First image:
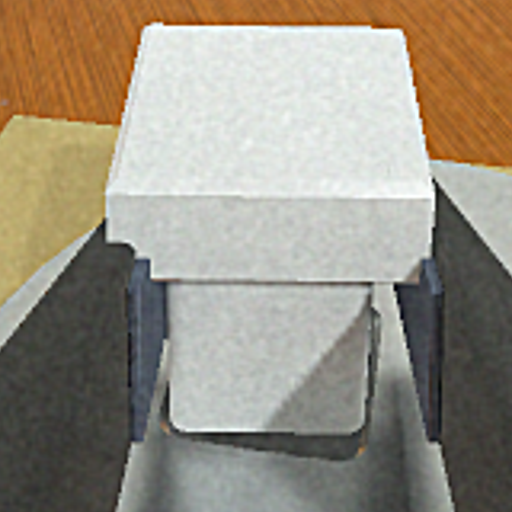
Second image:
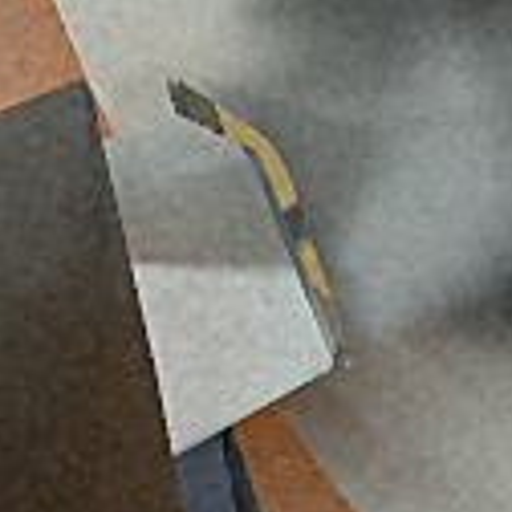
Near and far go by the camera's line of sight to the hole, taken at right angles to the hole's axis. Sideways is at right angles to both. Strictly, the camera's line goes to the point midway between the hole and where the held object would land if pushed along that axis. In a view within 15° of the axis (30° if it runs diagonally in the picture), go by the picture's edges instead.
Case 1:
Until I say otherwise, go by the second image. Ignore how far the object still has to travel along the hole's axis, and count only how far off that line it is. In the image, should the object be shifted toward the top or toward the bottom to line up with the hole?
Toward the top

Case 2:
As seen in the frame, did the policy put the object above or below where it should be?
Below
